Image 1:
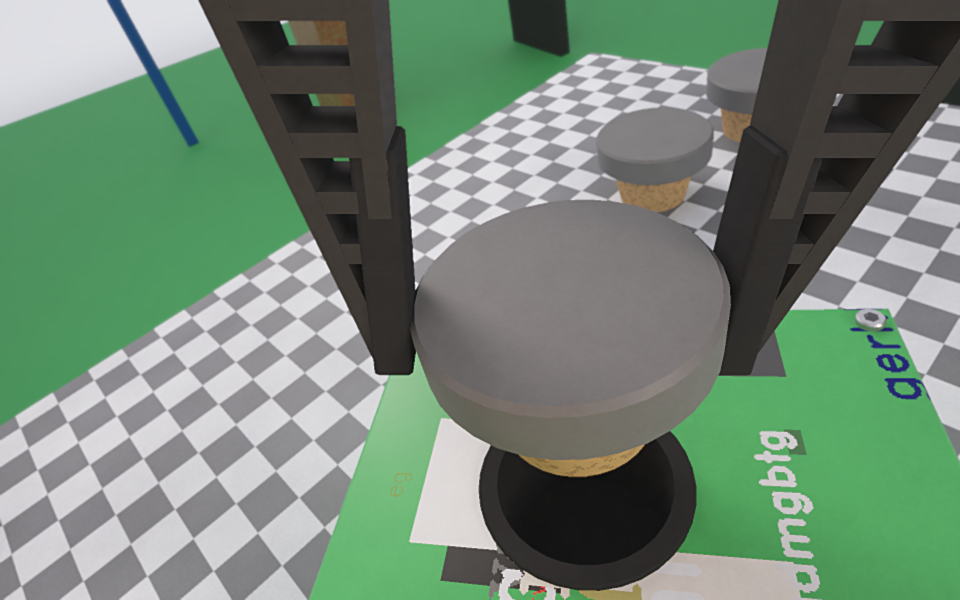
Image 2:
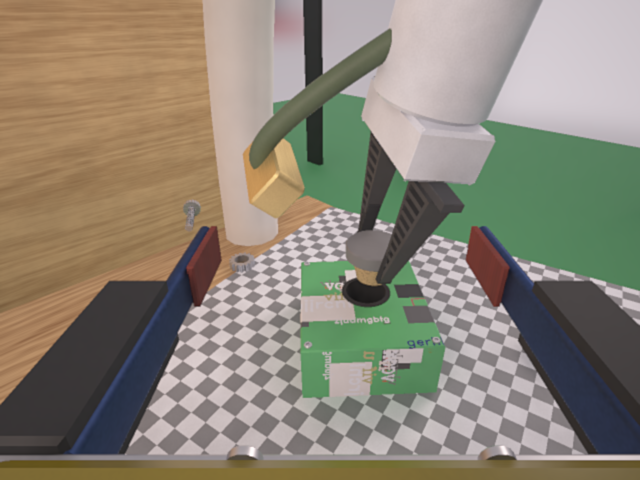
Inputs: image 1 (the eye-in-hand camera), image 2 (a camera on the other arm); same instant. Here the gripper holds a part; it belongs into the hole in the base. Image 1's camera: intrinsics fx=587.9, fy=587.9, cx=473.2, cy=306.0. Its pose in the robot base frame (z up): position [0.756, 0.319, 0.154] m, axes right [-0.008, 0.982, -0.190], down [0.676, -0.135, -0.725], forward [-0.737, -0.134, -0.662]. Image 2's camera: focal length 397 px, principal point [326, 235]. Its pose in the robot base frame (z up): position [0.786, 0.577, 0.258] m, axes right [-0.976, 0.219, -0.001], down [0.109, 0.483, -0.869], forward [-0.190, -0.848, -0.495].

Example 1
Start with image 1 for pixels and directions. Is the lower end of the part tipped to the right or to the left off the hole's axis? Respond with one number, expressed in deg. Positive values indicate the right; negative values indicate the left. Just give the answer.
0
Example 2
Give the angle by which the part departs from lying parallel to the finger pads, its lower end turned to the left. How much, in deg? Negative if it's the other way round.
-11
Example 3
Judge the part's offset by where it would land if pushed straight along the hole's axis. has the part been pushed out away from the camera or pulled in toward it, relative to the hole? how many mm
pushed out away from the camera, 5.1 mm
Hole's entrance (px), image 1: [582, 478]
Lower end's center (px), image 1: [575, 409]
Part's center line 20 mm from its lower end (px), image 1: [566, 333]
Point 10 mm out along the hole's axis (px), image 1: [579, 449]
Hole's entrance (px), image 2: [365, 290]
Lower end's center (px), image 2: [372, 275]
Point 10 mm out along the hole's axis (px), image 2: [366, 281]
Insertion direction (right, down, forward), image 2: [0.00, 0.87, 0.50]
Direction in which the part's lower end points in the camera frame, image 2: [0.00, 0.87, 0.50]
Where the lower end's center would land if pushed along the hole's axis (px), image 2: [371, 290]
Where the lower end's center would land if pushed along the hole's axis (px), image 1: [581, 455]
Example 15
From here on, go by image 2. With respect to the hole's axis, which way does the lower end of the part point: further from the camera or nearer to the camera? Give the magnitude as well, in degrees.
0°
